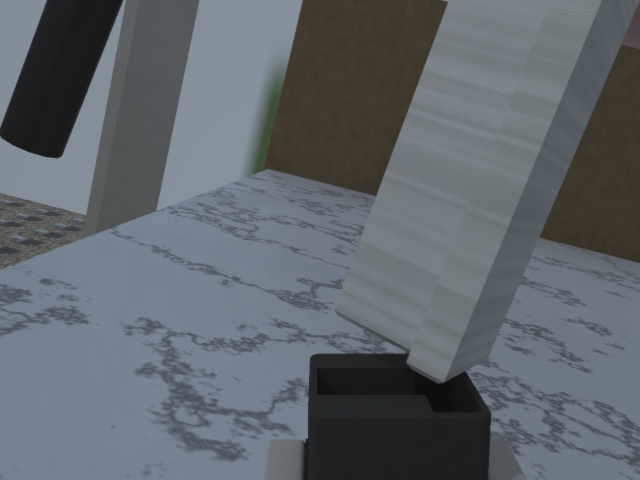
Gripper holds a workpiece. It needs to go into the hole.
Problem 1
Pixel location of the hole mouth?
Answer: (390, 380)
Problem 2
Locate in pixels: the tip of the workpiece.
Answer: (403, 341)
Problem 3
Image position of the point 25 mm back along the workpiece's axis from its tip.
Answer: (441, 245)
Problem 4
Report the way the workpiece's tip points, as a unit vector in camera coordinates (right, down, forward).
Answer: [-0.33, 0.93, 0.18]
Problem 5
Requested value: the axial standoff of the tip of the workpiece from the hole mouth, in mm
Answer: 7.7
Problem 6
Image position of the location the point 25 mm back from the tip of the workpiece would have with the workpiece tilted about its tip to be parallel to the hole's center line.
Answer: (405, 238)
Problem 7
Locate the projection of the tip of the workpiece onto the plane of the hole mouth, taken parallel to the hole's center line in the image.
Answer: (402, 371)
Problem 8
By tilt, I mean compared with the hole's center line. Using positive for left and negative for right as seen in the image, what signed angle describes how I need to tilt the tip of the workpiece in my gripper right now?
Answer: -19.4°
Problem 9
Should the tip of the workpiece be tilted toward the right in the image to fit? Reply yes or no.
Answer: yes
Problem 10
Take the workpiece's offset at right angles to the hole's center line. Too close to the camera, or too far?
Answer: Too far.
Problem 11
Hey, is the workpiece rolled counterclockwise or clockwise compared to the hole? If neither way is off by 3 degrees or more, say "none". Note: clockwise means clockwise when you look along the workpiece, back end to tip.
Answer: clockwise
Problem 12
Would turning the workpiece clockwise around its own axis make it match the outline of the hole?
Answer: no
